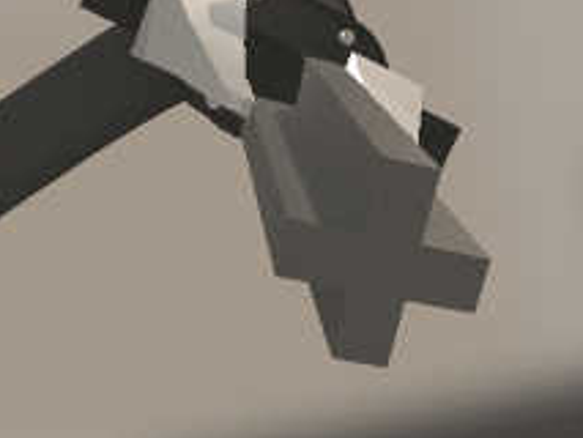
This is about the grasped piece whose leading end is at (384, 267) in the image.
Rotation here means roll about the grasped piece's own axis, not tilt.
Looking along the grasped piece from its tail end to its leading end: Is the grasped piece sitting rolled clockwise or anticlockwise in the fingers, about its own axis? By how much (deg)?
Clockwise, 12 degrees
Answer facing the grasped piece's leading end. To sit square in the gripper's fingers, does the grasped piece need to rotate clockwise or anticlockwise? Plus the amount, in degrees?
Clockwise, 12 degrees
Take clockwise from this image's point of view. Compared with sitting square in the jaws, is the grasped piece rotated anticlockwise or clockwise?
Anticlockwise
